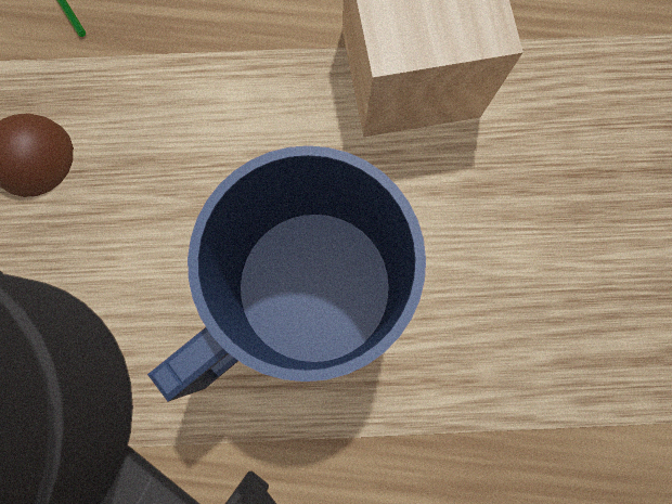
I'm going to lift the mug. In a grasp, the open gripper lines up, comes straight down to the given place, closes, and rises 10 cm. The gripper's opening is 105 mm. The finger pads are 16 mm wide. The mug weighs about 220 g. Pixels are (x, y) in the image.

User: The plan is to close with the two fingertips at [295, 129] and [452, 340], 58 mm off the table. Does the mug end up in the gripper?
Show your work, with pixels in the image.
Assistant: Way in: clear.
The fingers overlap it by 30 mm from their tips.
Width at the pads: 67 mm
Once gripped, the pads press on it about 20° from head-on.
Weight: about 220 g
Center of mass: [301, 286], 36 mm horizontally from the middle of where it's gripped
The pads can hold that.
Answer: Yes
